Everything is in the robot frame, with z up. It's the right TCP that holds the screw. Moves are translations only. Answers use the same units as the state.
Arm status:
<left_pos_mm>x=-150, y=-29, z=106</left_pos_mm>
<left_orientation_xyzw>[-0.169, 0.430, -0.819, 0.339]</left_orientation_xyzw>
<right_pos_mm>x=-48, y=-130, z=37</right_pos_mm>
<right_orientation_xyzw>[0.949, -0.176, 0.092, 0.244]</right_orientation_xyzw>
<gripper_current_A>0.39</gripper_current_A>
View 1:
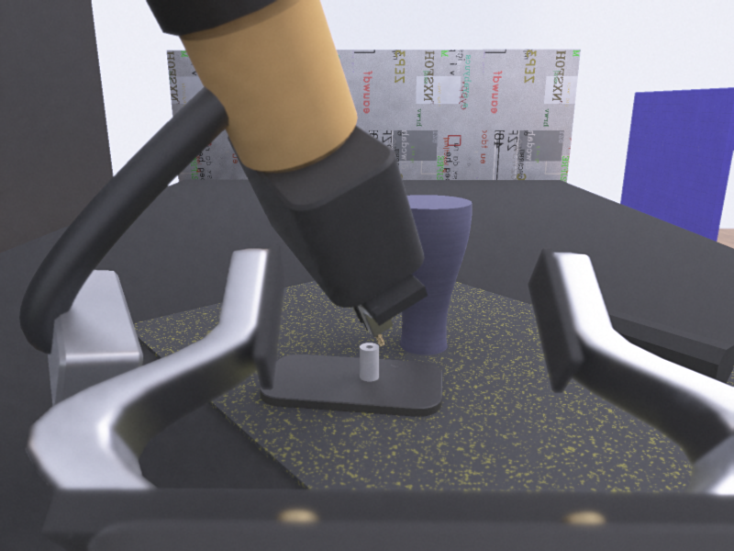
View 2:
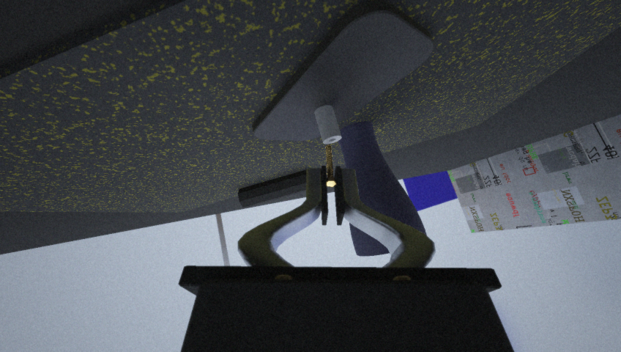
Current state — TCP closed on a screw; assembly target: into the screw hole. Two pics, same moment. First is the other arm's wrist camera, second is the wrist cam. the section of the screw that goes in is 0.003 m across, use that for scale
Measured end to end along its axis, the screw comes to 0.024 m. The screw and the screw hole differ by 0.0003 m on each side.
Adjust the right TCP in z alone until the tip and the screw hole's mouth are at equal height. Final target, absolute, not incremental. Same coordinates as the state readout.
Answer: x=-48, y=-130, z=36
